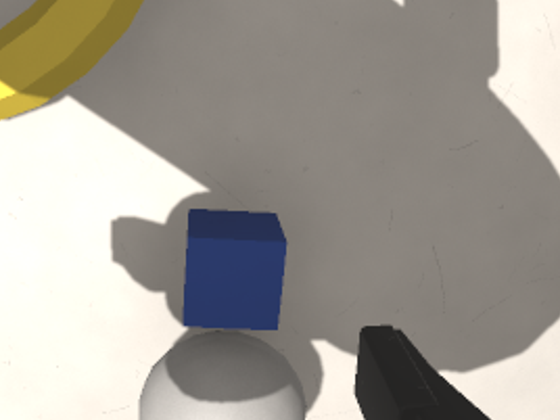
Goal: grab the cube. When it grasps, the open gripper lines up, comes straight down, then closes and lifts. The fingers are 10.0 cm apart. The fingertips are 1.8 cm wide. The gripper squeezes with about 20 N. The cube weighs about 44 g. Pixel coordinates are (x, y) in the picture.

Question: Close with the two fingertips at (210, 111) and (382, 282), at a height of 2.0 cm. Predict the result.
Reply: The fingers miss it, and close on air.
